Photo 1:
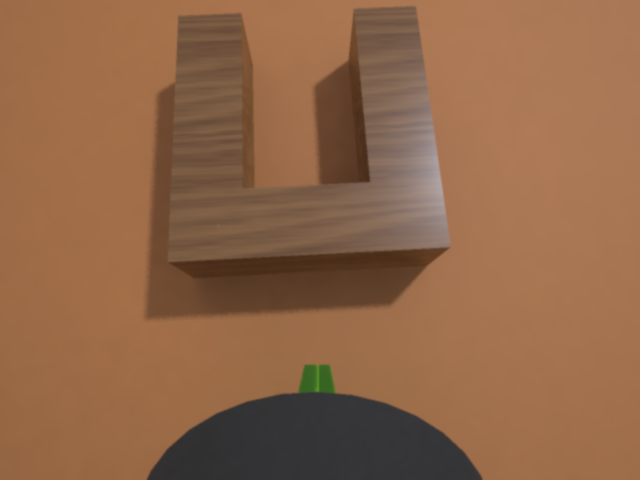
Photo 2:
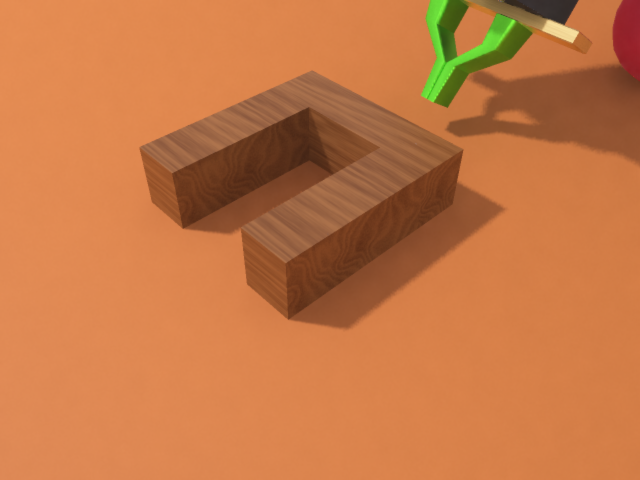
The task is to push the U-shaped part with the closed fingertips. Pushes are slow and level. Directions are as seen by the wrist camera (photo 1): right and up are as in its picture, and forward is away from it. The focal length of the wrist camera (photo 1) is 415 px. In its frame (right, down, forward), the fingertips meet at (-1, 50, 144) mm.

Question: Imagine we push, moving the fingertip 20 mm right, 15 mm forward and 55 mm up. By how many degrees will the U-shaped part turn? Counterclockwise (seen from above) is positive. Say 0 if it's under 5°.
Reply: 12
